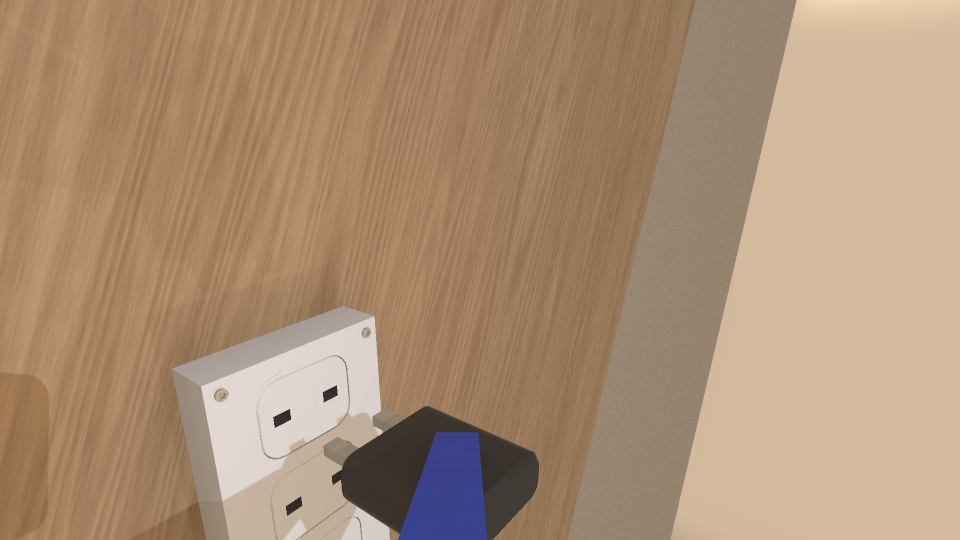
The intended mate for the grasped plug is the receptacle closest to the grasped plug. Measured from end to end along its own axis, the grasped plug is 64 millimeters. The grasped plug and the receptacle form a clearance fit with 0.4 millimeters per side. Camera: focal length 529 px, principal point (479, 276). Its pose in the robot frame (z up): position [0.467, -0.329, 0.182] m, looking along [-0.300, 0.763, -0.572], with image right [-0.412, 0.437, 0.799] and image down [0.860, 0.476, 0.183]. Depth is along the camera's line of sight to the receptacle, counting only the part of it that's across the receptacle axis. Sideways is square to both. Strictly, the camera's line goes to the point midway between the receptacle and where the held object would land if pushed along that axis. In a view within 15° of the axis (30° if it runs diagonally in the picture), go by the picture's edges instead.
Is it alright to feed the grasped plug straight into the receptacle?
Yes. It's lined up and straight, so push it straight in.
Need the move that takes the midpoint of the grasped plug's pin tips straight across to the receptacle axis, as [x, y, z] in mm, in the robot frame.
[0.1, 0.1, 0.0]
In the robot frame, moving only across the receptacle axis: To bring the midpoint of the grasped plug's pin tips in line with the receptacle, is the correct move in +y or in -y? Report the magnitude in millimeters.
+y, 0.1 mm
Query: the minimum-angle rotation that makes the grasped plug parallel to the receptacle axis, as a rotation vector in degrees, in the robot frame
[0, 0, 0]
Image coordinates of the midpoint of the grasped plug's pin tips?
(355, 430)
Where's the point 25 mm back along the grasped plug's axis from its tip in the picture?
(405, 457)
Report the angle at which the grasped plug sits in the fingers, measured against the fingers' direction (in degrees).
53.1°
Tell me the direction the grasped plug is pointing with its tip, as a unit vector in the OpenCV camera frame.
[-0.80, -0.19, 0.57]
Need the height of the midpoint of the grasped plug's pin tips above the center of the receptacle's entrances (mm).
28.0 mm
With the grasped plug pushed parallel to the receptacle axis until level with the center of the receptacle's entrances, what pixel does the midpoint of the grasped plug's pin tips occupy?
(307, 405)
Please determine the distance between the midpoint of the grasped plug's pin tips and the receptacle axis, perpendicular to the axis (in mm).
0.1 mm
